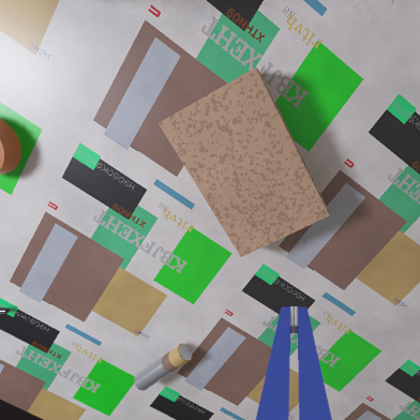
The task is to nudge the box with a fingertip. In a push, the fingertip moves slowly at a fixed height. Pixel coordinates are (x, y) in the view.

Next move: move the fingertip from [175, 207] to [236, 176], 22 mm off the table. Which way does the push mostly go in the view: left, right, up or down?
right

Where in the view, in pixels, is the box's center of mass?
[250, 168]

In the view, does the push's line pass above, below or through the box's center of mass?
Through it

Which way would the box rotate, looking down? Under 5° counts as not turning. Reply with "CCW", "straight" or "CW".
straight
